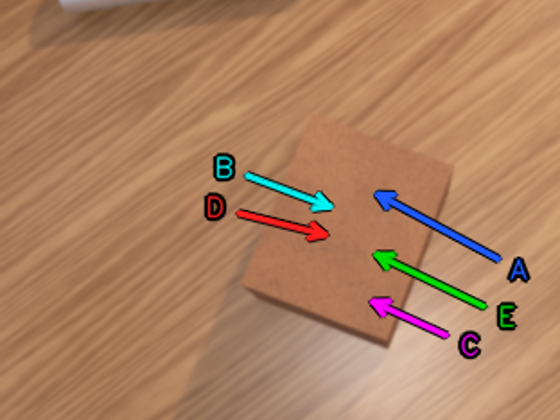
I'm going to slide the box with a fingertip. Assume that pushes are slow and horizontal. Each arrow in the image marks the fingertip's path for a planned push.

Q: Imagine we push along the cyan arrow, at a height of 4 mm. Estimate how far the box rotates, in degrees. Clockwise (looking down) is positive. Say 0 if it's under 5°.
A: 17
